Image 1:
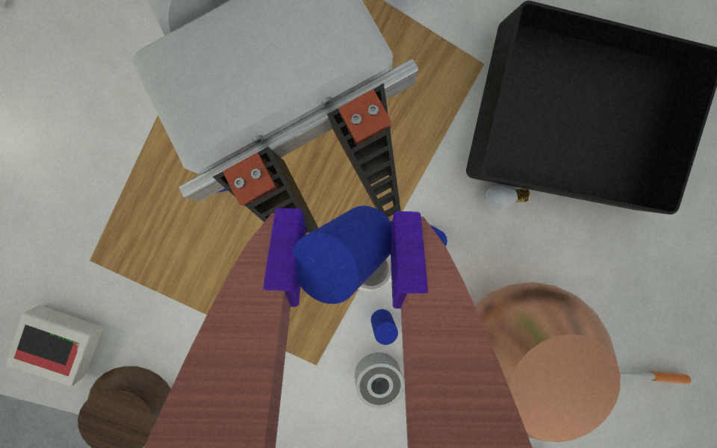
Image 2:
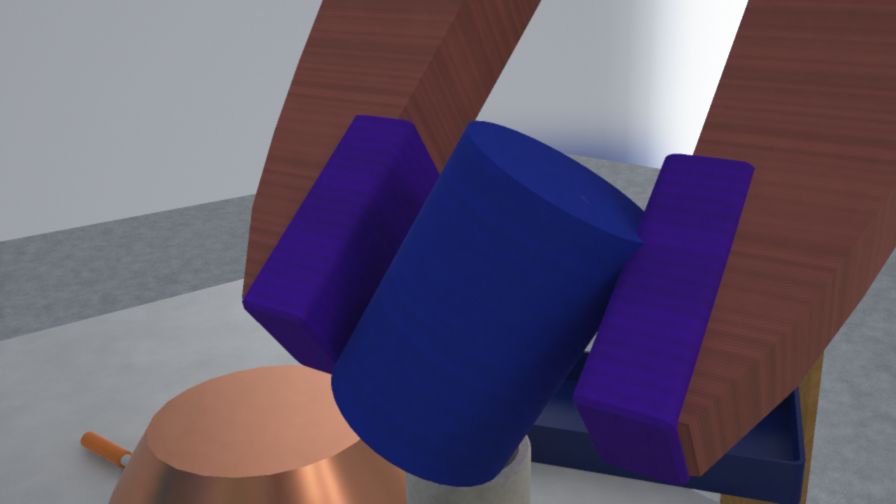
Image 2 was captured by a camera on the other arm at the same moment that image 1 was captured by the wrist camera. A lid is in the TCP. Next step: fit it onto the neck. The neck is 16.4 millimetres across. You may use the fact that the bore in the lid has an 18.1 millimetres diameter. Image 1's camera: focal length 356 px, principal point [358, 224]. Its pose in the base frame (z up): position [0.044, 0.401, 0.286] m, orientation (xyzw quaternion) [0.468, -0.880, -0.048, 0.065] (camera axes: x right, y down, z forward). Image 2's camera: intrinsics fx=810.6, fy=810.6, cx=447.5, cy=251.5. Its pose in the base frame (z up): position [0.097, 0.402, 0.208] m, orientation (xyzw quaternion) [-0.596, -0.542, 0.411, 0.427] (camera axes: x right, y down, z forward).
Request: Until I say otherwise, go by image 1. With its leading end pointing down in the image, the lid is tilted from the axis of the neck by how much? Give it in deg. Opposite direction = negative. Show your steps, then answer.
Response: Leading end at [367, 234]
20 mm back along its center line: [340, 256]
If it were straight, that would be at [370, 240]
The difference has a component of 16.1 px down in the image
At about 3.41 px/mm, that's 16.1 / 3.41 = 4.7 mm
Its back end leans asin(4.7 / 20) = 14° that way, so its leading end points up in the image
So: -14
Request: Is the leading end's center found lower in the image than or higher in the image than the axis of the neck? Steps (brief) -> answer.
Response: Leading end at [367, 234], neck at [371, 268]
Gap along the axis ≈ 14.2 mm
Pushed straight on, it lands at [365, 231]
Its miss has a component of 37.1 px up in the image
Scale that way ≈ 2.58 px/mm
Offset = 37.1 / 2.58 = 14.4 mm
So: Higher
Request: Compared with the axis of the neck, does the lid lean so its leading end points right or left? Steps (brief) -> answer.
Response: Leading end at [367, 234]
20 mm back along its center line: [340, 256]
If it were straight, that would be at [370, 240]
The difference has a component of 29.7 px left
At about 3.43 px/mm, that's 29.7 / 3.43 = 8.7 mm
Its back end leans asin(8.7 / 20) = 26° that way, so its leading end points right
So: Right
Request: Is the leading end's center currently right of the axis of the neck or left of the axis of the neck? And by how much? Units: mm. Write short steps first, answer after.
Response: Leading end at [367, 234], neck at [371, 268]
Gap along the axis ≈ 14.2 mm
Pushed straight on, it lands at [365, 231]
Its miss has a component of 5.9 px left
Scale that way ≈ 2.59 px/mm
Offset = 5.9 / 2.59 = 2.3 mm
So: 2.3 mm left
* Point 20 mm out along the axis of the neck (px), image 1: [374, 279]
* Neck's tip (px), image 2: [467, 444]
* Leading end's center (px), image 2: [419, 414]
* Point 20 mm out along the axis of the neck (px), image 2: [463, 306]
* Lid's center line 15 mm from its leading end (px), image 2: [487, 304]
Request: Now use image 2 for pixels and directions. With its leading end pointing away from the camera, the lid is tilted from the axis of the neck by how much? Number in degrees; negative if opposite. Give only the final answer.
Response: +1
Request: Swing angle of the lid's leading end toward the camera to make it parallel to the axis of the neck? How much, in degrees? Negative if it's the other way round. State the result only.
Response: +1
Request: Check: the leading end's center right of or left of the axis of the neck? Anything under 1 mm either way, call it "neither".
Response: Left
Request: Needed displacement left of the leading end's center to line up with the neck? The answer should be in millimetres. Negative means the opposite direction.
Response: -5.5
